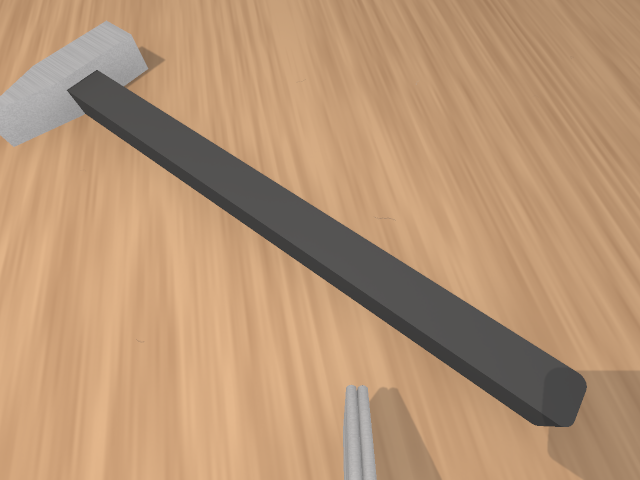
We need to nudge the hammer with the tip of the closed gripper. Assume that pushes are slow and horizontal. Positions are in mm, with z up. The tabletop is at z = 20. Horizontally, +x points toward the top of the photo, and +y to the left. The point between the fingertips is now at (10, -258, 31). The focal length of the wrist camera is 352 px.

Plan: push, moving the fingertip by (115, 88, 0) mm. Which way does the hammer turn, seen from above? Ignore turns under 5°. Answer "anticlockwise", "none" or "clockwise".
anticlockwise
